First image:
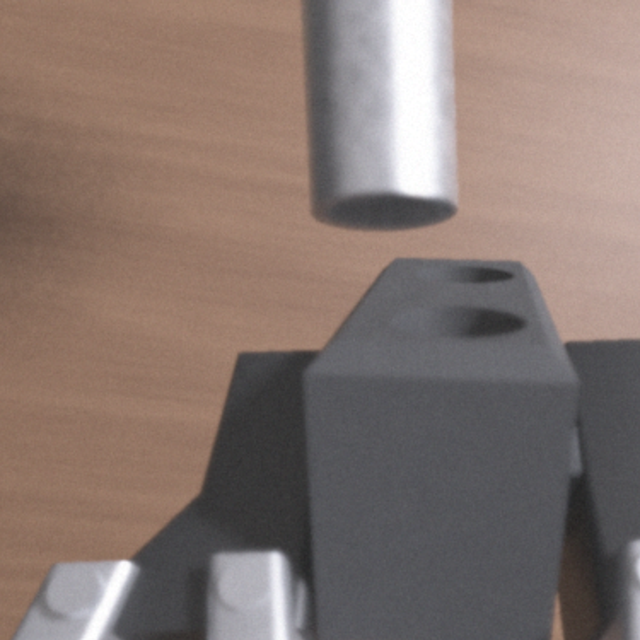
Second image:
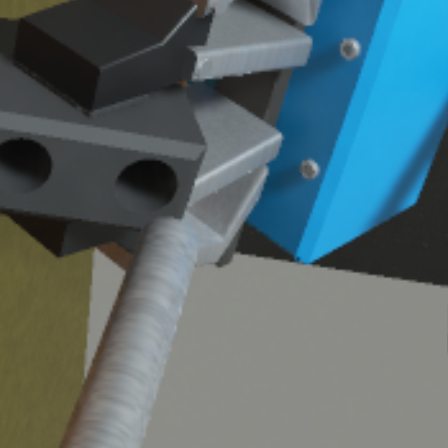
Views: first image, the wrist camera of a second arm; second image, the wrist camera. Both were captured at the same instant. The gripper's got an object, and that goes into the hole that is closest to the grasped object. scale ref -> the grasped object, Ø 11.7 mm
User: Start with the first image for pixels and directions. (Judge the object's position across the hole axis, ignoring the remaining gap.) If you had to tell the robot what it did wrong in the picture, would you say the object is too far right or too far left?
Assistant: I'd say it's too far left.

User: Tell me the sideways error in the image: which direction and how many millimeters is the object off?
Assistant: Left, 6.4 mm

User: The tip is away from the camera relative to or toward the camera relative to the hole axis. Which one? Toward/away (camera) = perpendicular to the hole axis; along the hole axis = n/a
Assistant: toward

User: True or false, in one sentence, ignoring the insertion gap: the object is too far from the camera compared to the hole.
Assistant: False, it is not too far from the camera.

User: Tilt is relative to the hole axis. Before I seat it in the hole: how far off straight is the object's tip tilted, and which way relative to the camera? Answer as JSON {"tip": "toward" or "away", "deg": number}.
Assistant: {"tip": "toward", "deg": 20}

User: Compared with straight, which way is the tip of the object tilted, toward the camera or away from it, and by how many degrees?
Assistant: Toward the camera, 20°

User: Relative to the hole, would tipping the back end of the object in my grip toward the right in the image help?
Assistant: Yes

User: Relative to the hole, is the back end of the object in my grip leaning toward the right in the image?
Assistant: No
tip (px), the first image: (384, 212)
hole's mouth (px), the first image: (458, 320)
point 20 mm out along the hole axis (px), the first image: (467, 70)
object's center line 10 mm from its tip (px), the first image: (379, 82)
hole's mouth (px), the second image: (146, 186)
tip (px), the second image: (169, 243)
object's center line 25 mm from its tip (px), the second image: (143, 322)
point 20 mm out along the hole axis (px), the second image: (163, 245)
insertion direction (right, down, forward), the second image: [-0.05, -0.52, 0.85]
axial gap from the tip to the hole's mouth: 9.5 mm
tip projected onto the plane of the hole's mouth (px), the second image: (160, 215)
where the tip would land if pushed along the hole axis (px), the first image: (385, 331)

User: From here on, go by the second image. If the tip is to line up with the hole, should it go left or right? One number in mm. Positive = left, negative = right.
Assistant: 1.1

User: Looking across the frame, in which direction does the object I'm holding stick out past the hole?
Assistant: To the right.
